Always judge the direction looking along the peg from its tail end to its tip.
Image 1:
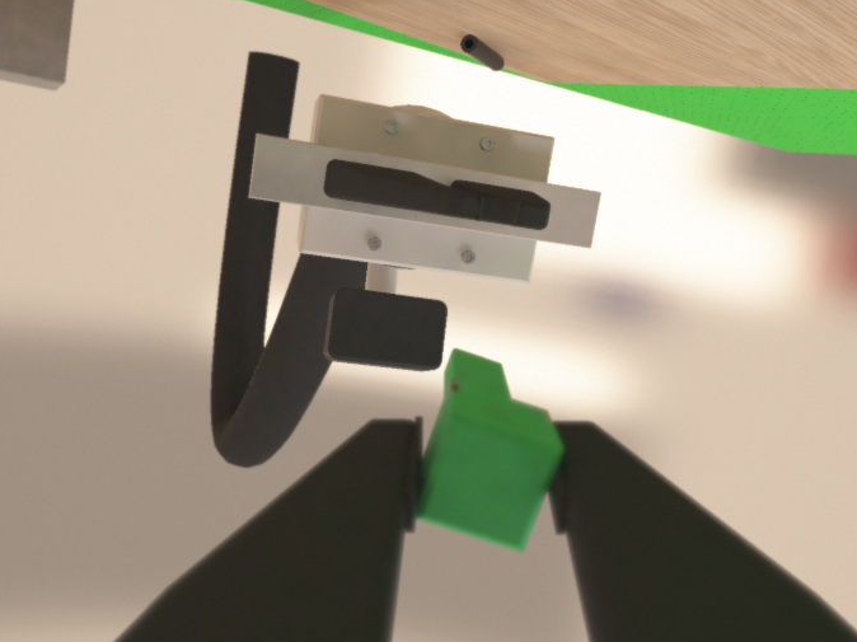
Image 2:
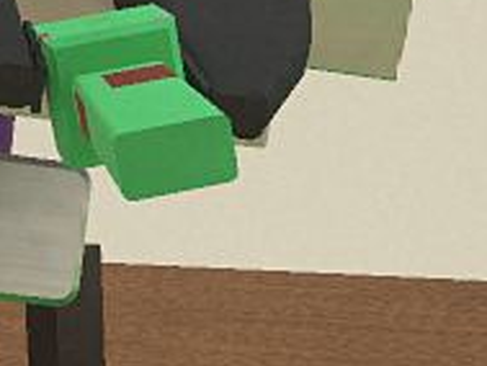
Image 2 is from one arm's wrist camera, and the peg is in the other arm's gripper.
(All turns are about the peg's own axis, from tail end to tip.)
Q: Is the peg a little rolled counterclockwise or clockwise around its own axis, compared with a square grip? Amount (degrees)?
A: Clockwise, 19 deg

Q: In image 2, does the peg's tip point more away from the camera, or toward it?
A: Toward

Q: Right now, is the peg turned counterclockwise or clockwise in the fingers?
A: Clockwise
